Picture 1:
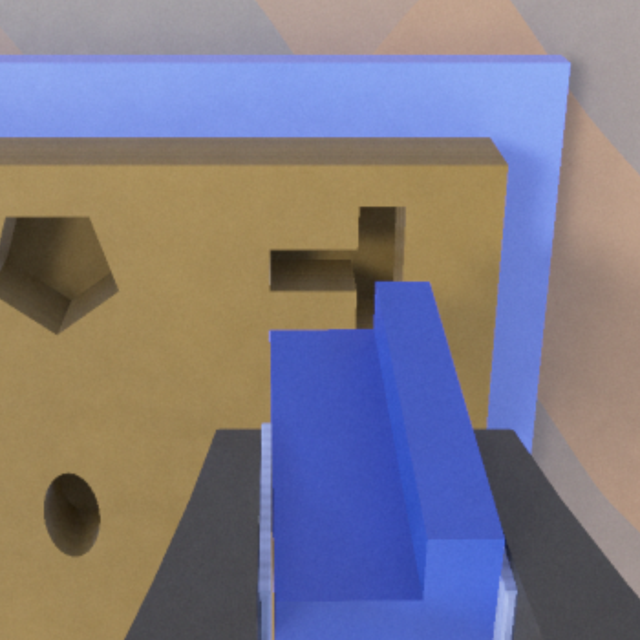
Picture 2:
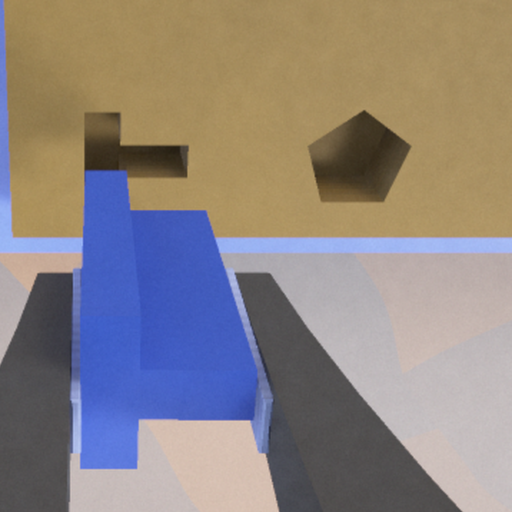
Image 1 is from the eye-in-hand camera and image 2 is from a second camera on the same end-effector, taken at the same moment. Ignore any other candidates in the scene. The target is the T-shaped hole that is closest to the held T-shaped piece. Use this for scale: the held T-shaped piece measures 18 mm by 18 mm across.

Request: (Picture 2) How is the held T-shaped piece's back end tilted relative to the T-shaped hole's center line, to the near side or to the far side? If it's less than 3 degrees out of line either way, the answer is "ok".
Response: near side
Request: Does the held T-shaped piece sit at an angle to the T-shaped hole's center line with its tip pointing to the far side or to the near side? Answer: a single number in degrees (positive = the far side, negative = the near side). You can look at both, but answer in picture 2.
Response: 4
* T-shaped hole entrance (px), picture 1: (336, 271)
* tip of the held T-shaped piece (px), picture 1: (347, 352)
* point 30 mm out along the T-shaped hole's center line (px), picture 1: (348, 360)
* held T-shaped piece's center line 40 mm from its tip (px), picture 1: (376, 565)
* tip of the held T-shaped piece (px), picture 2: (145, 228)
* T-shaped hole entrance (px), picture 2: (136, 161)
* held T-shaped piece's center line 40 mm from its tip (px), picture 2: (162, 356)
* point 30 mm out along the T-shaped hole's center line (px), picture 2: (146, 234)
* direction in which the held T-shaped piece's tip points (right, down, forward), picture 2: [0.01, -0.36, 0.93]
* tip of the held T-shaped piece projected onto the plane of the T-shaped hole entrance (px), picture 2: (136, 162)
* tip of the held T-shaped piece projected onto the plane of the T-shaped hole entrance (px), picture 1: (336, 270)
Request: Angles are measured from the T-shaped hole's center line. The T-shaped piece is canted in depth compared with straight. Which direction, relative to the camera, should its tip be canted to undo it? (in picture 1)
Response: Away from the camera
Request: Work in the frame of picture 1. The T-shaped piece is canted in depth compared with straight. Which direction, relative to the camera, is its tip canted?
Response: Toward the camera
